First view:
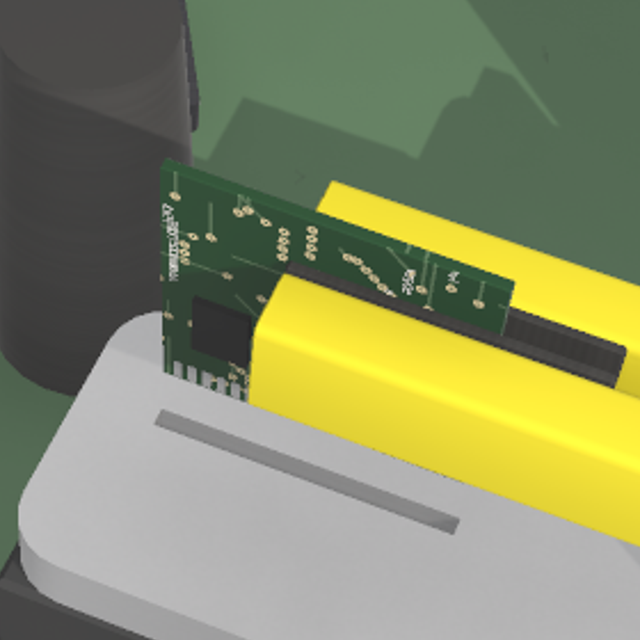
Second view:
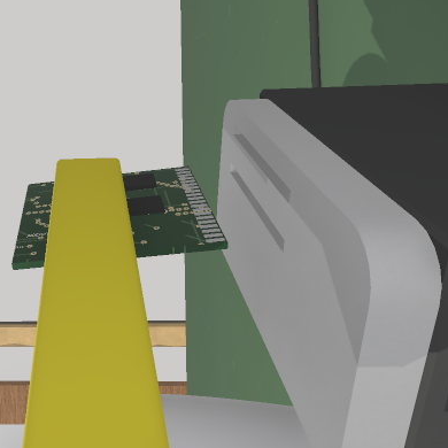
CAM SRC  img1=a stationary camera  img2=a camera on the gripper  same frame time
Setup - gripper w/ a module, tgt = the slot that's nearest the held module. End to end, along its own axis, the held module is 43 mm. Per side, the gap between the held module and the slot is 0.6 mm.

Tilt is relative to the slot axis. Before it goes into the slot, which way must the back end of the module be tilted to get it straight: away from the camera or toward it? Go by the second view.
The back end must be tilted 2° toward the camera.

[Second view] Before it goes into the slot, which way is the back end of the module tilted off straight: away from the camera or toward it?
The back end is tilted 2° away from the camera.

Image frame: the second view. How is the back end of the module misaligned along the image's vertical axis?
Tilted down
